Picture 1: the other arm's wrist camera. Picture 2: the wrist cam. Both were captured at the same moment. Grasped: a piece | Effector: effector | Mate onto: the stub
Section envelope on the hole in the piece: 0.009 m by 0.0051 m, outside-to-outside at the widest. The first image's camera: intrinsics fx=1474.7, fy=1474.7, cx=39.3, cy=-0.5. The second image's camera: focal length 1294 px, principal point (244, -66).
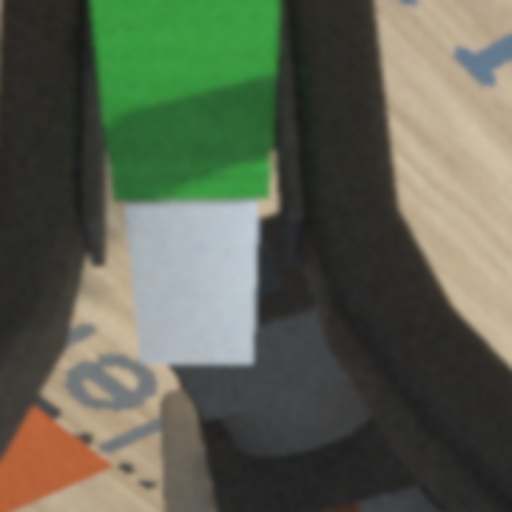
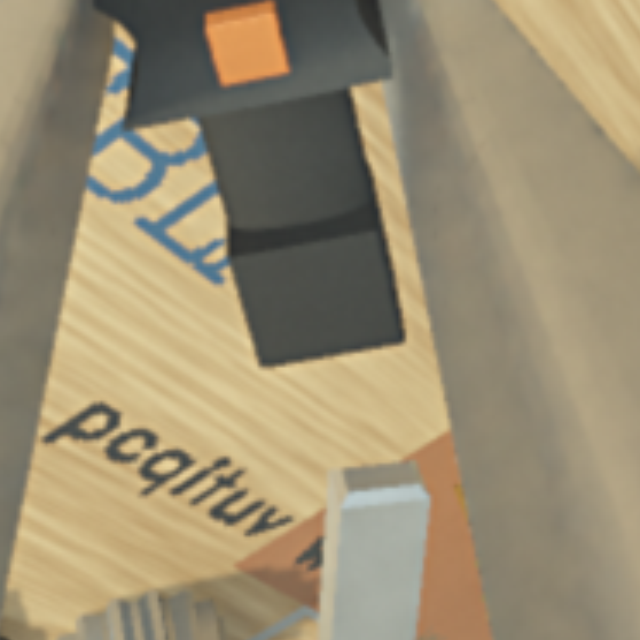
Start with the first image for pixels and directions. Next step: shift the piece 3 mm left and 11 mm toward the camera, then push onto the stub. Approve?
No. Tilt the piece's tail end 15° left, pivoting on its leading end. Roll it 10° counterclockwise, as seen from its tail end. Then make that move, and push it straight on.
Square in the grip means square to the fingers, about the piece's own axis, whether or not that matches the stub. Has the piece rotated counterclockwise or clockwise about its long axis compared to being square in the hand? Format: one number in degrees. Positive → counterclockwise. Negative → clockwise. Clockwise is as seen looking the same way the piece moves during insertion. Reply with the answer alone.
0
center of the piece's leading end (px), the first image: (226, 279)
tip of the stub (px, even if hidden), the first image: (195, 341)
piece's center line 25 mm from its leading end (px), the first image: (288, 398)
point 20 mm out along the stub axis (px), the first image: (198, 444)
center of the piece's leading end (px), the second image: (329, 320)
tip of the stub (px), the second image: (379, 476)
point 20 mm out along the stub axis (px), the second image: (394, 306)
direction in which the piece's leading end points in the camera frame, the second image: [0.22, 0.88, 0.42]
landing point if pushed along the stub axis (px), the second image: (324, 398)
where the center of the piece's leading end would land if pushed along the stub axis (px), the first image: (226, 221)
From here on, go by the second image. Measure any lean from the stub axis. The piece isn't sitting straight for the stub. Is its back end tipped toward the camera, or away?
Toward
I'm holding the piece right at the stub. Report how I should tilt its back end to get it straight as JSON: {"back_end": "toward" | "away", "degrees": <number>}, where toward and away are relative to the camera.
{"back_end": "away", "degrees": 5}
